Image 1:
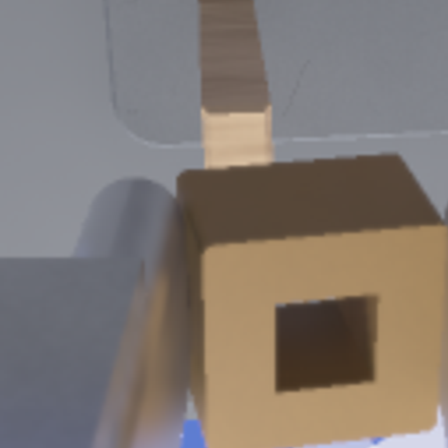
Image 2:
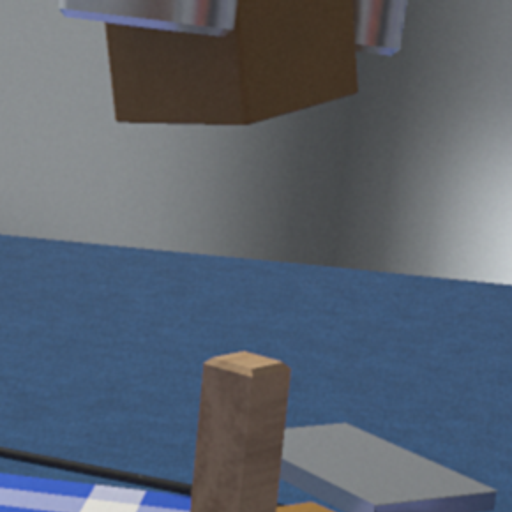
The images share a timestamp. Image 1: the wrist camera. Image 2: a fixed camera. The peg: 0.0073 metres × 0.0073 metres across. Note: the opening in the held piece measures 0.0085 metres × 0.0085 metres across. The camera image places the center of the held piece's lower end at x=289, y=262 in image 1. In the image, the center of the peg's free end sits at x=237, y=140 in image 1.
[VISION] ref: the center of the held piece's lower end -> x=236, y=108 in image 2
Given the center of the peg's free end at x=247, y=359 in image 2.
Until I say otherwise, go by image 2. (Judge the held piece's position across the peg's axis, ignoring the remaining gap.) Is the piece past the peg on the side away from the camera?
No
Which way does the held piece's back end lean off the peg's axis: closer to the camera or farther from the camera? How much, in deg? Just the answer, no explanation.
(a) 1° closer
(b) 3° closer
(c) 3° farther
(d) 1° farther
b
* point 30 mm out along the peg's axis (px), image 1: x=247, y=244
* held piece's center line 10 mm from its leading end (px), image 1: x=314, y=318
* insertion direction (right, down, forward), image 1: [-0.07, -0.42, 0.90]
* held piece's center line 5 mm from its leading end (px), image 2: x=232, y=63
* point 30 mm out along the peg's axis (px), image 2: x=273, y=102
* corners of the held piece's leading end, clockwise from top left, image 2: x=111, y=123, x=227, y=92, x=362, y=92, x=246, y=126
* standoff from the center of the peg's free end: 29.2 mm
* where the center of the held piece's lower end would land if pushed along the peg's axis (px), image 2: x=213, y=359
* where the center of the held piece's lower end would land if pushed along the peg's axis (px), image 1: x=273, y=159
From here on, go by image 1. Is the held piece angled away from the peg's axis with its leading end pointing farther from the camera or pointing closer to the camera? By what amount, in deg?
7° closer
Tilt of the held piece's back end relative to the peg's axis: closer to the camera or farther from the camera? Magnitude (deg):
7° farther
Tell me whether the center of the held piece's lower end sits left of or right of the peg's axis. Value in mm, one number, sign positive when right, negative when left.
3.4
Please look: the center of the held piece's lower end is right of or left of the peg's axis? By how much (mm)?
3.4 mm right
